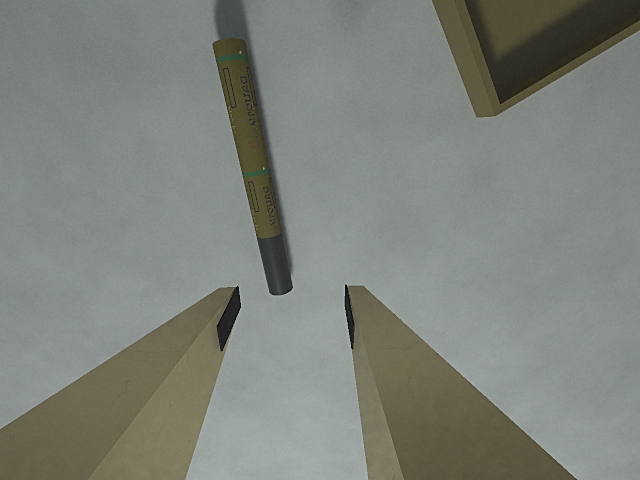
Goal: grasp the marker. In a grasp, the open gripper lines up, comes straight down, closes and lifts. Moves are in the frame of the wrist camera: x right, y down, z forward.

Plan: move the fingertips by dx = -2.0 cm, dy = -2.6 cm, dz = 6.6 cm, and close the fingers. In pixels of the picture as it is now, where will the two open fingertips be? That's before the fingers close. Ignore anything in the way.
(237, 233) and (303, 233)

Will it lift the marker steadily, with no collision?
Yes

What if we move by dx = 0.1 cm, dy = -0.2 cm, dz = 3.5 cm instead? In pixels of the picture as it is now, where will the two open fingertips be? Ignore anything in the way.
(261, 278) and (341, 278)

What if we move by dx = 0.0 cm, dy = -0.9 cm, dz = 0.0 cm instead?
(240, 272) and (344, 271)

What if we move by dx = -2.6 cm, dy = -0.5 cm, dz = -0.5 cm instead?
(167, 285) and (277, 284)
